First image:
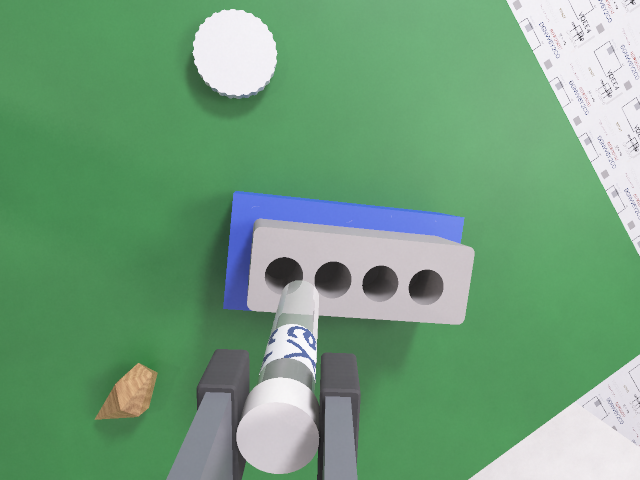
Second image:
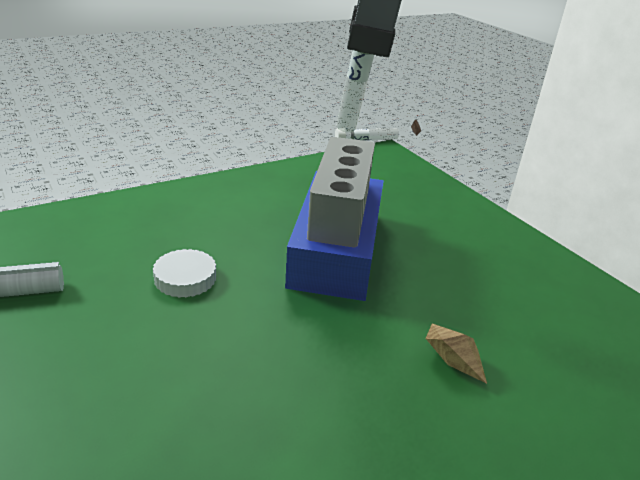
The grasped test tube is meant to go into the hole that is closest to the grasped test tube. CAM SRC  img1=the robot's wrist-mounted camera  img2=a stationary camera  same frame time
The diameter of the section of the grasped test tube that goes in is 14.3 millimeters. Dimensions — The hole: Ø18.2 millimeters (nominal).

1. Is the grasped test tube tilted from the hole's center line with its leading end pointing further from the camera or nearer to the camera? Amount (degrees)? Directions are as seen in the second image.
9° further
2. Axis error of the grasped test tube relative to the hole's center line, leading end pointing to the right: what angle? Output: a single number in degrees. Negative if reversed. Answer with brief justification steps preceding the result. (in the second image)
Leading end at (345, 127)
50 mm back along its center line: (361, 62)
If it were straight, that would be at (352, 56)
The difference has a component of 8.7 px to the right
At about 1.51 px/mm, that's 8.7 / 1.51 = 5.8 mm
Its back end leans asin(5.8 / 50) = 7° that way, so its leading end points to the left
Answer: -7
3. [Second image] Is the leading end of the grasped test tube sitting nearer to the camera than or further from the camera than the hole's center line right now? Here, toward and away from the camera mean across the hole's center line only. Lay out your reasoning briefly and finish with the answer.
The second image: leading end at (345, 127), hole at (341, 186)
The first image: leading end at (300, 297), hole at (284, 276)
Let g be the gap along the axis, d the offset away from the second image's camera, and s the offset to the right in the second image
s ≈ -1.8 mm
In the second image it looks 42.2 mm out along the axis: 0.89 g + 0.46 d = 42.2
In the first image it looks 3.3 mm across the axis (right is positive): 0.95 d - 0.31 s = 3.3
Solving: g = 45.9 mm, d = 2.9 mm
Answer: further
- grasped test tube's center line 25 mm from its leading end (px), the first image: (295, 325)
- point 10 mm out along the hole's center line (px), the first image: (285, 280)
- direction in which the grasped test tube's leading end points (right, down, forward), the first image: [0.02, -0.24, 0.97]
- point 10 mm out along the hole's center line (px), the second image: (343, 174)
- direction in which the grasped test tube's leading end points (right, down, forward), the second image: [-0.17, 0.73, 0.67]
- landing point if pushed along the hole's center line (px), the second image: (339, 184)
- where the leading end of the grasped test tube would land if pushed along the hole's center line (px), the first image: (290, 272)
